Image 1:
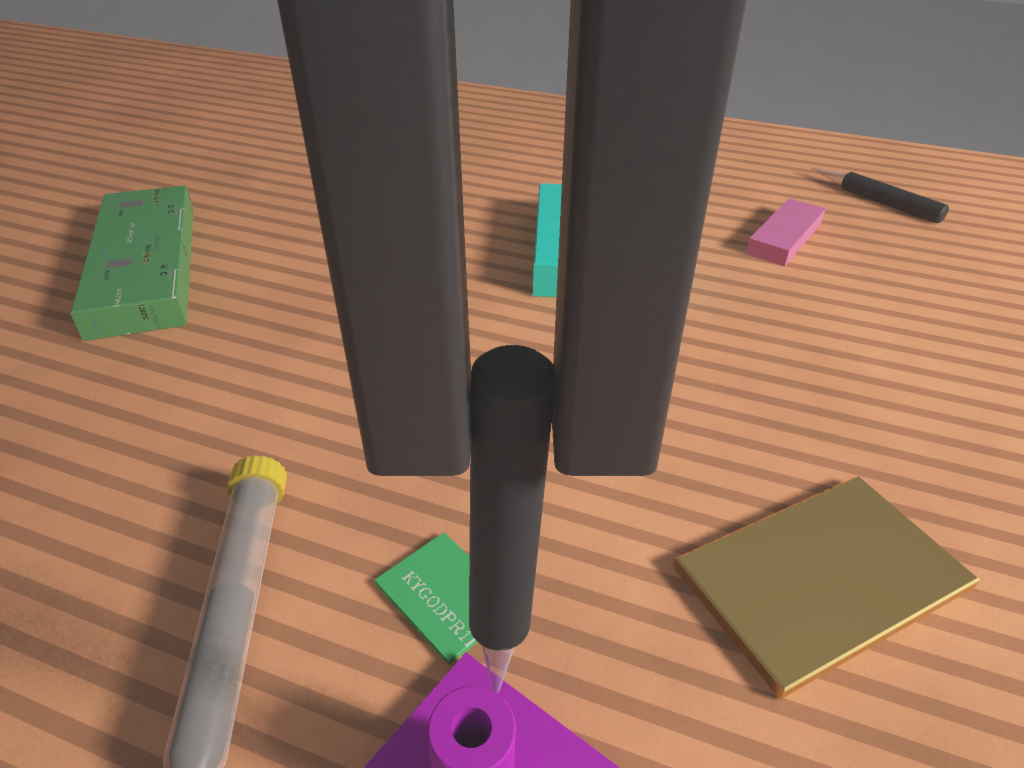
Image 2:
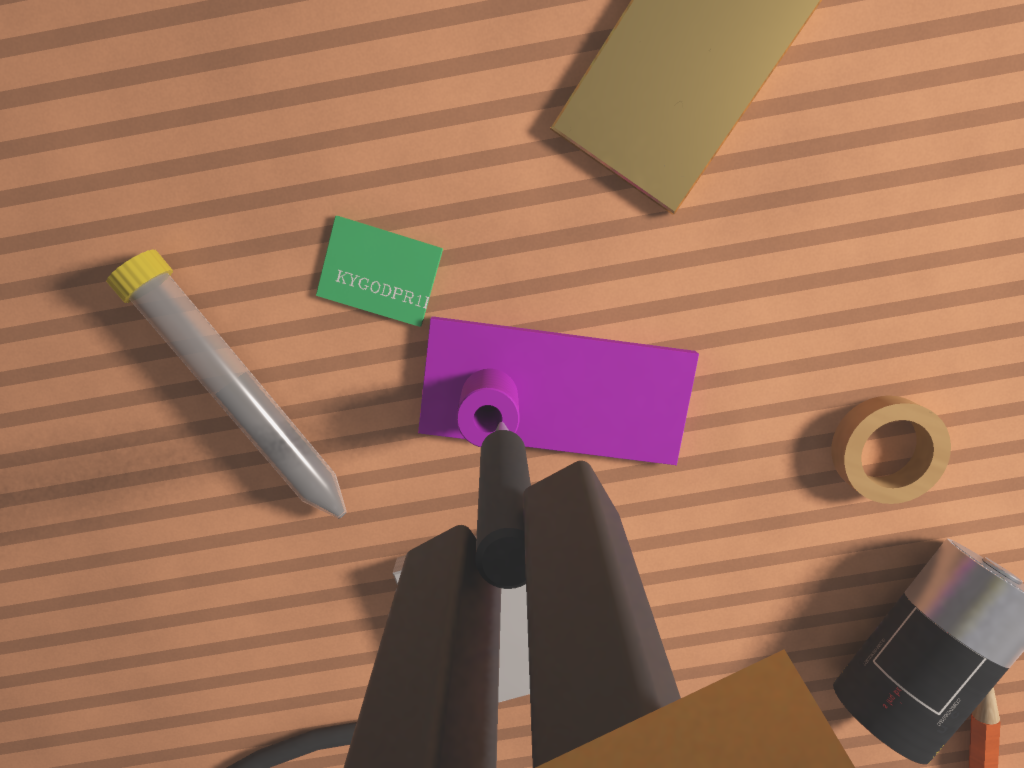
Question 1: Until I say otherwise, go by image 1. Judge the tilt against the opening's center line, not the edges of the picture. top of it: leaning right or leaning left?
right
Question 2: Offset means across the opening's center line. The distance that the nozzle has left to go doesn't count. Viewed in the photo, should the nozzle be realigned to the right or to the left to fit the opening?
Left
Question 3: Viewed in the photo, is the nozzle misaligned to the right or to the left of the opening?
Right
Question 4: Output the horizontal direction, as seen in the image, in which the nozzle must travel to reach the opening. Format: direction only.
left
